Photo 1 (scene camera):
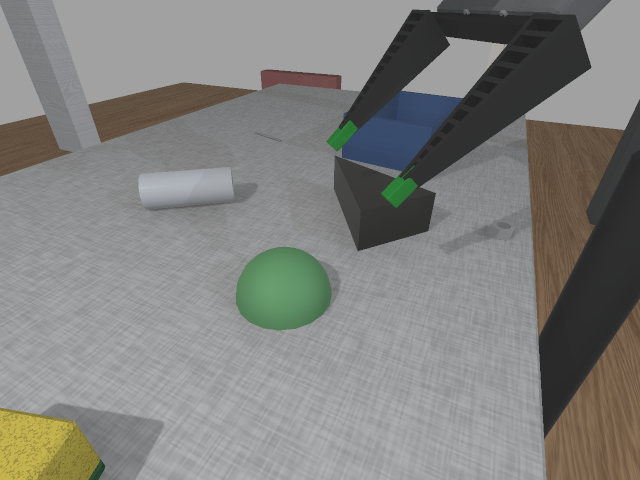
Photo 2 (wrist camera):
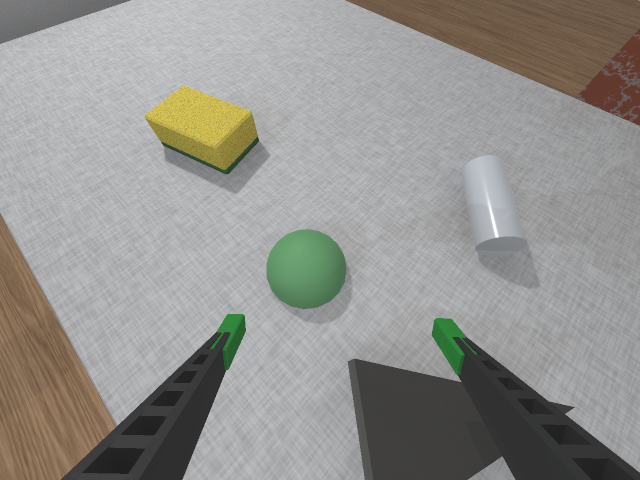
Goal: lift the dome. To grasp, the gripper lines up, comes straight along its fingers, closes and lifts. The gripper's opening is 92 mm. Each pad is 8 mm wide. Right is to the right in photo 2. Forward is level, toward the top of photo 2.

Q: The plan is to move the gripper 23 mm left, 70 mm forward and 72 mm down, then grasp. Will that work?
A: Yes.

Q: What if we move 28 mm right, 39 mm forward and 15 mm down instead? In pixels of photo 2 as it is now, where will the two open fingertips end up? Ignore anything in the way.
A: [305, 262] and [455, 265]

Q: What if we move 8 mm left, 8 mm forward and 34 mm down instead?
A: [248, 318] and [396, 321]

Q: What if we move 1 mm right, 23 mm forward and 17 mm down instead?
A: [259, 288] and [414, 292]

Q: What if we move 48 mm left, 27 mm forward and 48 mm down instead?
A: [200, 295] and [330, 298]

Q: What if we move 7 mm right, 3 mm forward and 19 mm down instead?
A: [267, 323] and [430, 326]

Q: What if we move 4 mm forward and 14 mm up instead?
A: [239, 309] and [443, 313]

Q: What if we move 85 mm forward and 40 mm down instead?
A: [272, 220] and [390, 222]

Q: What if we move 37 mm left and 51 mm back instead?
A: [134, 456] and [365, 461]
